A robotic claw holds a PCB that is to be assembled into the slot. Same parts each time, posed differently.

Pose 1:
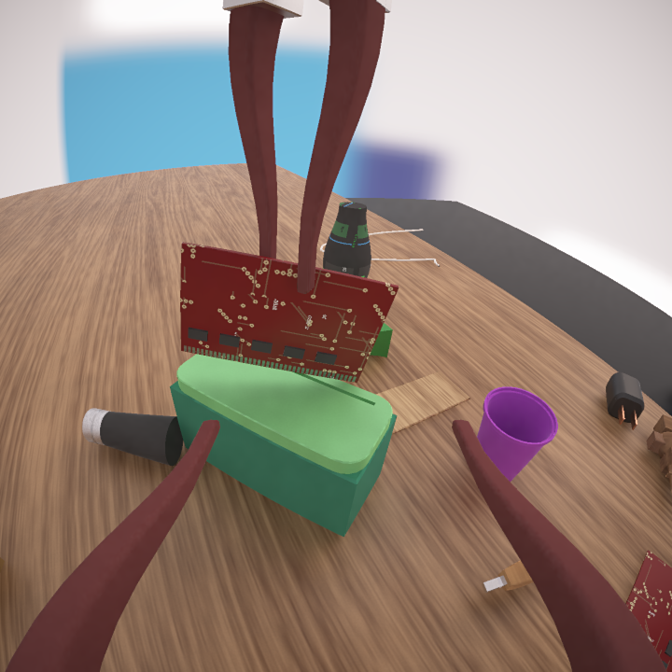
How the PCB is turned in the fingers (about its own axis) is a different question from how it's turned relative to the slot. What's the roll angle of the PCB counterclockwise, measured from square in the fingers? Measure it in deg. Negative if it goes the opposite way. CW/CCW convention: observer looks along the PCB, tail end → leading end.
29.3

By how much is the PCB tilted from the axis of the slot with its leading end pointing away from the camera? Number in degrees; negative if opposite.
8.3

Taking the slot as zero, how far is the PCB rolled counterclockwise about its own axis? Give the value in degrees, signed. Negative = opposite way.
29.6

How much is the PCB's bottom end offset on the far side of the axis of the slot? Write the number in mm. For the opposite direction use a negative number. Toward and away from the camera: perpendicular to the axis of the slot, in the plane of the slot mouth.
-5
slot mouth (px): (295, 371)
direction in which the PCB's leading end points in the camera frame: [-0.26, 0.73, 0.63]

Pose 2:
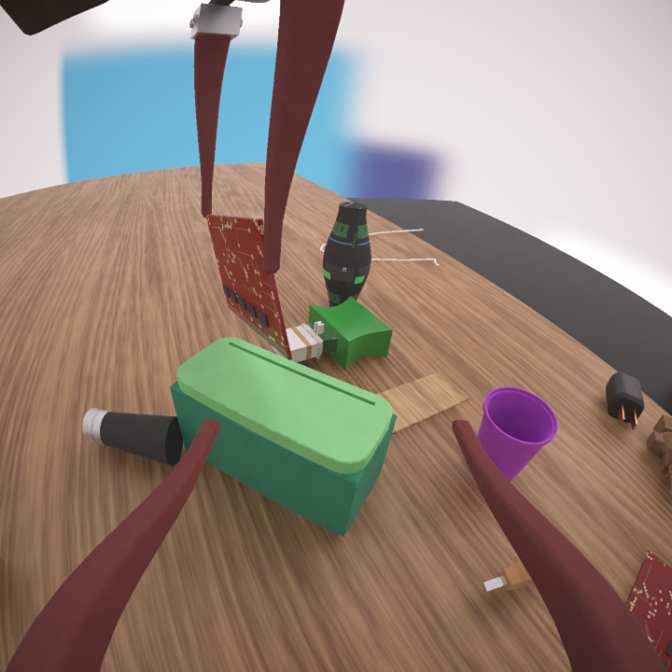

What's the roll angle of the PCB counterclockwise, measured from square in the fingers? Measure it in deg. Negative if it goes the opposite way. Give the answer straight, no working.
0.6

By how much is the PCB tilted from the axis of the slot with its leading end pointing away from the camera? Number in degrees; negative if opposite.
-8.6

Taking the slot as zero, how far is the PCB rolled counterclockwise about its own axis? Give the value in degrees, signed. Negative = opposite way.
-30.3

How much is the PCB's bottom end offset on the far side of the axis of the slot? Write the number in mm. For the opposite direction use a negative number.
14
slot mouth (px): (295, 371)
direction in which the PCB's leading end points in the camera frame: [0.14, 0.89, 0.44]

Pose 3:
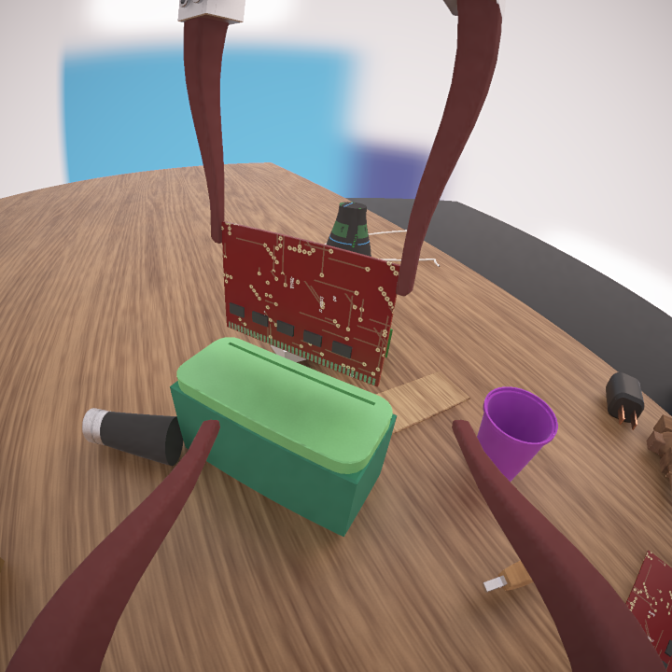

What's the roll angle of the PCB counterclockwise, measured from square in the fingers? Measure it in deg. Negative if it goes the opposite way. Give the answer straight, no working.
0.0

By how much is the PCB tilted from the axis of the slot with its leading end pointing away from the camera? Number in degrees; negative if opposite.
0.0

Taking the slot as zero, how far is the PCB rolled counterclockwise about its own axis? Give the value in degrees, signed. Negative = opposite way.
0.0

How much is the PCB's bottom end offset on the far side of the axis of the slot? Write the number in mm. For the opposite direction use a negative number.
0
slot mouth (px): (295, 371)
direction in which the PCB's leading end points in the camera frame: [-0.09, 0.83, 0.55]

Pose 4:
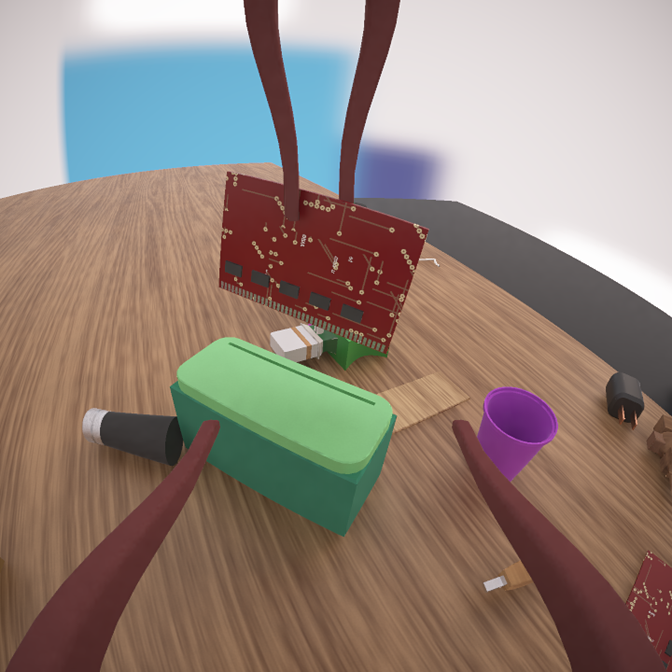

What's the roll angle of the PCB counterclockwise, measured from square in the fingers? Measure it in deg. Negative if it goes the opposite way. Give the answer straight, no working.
-23.4

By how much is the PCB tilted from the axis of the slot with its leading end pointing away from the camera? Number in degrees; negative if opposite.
3.3

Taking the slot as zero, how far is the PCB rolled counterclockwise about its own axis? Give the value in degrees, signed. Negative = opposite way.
6.2

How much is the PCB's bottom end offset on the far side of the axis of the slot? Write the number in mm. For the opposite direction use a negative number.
0
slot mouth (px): (295, 371)
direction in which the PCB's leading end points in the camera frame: [-0.20, 0.79, 0.58]

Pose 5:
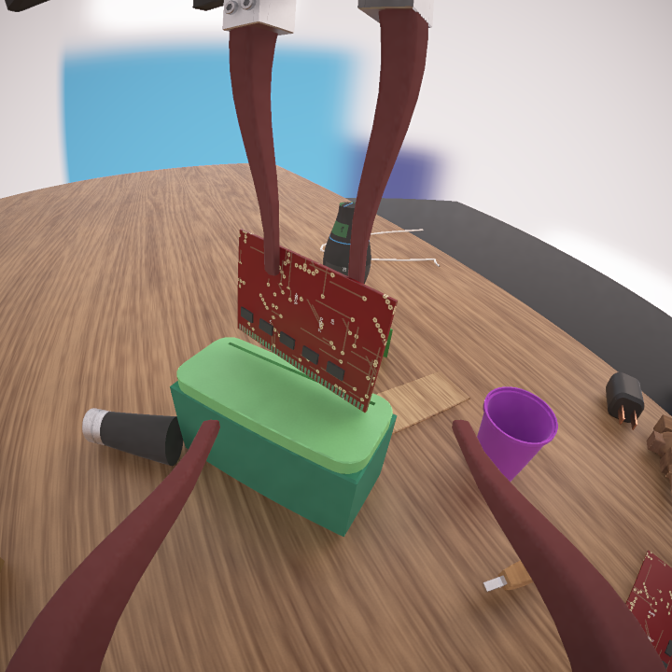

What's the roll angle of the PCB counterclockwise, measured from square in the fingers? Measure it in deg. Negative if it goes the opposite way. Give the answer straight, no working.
-10.5

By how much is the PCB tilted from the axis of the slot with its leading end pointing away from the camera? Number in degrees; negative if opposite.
2.0

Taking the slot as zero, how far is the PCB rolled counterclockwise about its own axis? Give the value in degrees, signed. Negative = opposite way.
-10.5

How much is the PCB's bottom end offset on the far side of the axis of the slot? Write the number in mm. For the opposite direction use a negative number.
0
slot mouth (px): (295, 371)
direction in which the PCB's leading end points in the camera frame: [-0.14, 0.81, 0.57]

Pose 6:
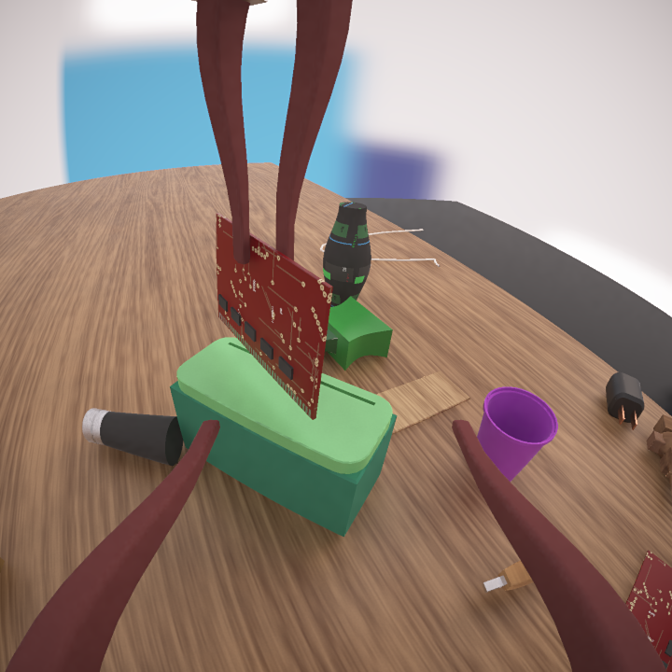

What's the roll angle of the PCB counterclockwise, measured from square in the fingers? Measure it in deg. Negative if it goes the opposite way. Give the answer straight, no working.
-23.5

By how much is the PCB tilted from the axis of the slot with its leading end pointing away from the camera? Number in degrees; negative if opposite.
0.9

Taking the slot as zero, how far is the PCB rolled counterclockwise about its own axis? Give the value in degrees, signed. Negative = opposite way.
-23.5

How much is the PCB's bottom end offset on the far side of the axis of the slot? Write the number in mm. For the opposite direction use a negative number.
-8
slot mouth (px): (295, 371)
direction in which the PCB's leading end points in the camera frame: [-0.12, 0.82, 0.55]
